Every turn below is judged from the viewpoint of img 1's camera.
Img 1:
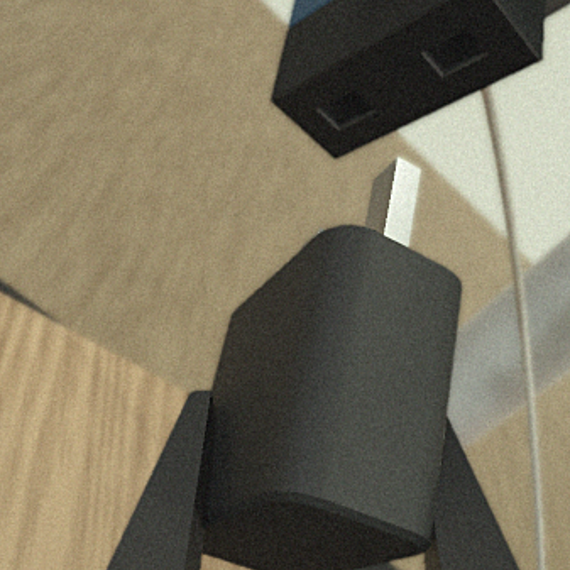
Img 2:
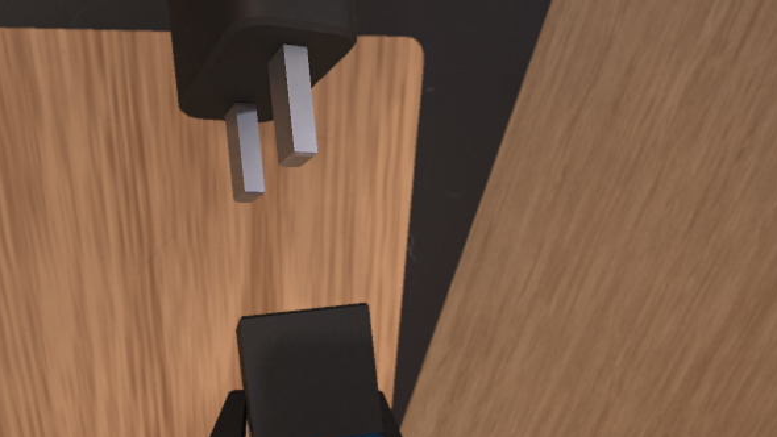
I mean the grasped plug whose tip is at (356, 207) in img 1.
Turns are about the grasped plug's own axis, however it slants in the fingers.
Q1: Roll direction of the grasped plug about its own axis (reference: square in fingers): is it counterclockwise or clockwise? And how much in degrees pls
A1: 29.7° clockwise

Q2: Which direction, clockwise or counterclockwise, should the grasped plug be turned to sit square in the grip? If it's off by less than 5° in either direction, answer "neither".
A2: Counterclockwise
